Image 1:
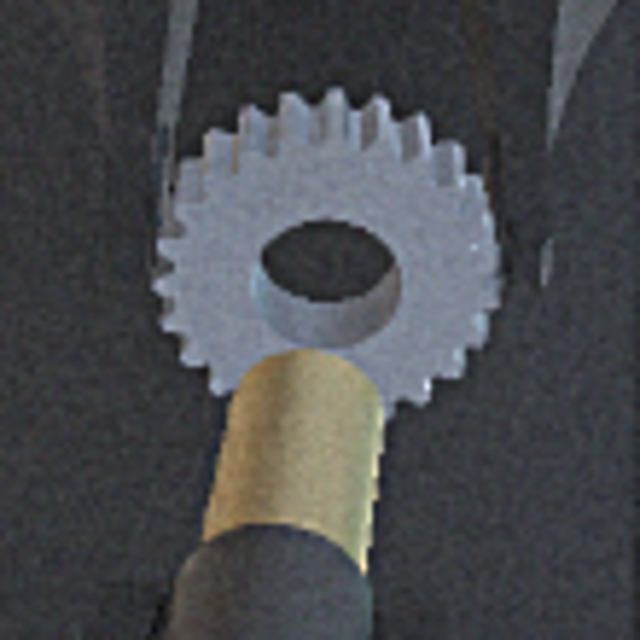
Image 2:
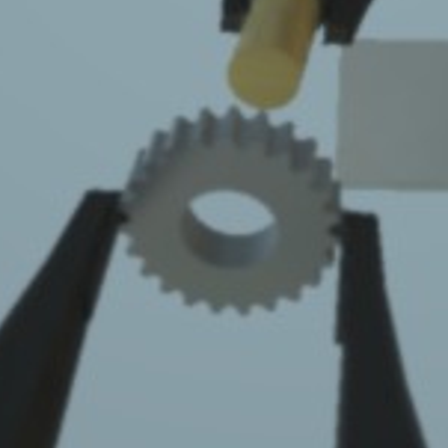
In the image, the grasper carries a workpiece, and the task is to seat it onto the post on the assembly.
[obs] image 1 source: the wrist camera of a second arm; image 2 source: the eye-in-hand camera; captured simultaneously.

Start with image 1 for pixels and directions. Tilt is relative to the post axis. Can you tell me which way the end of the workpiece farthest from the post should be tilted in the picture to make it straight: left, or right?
Right

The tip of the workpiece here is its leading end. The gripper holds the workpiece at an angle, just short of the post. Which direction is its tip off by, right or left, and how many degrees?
Right, 5 degrees

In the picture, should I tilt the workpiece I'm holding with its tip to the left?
Yes

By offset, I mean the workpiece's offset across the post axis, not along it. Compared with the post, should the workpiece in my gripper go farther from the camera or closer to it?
It should go closer to the camera.

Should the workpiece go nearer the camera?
Yes

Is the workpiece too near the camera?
No
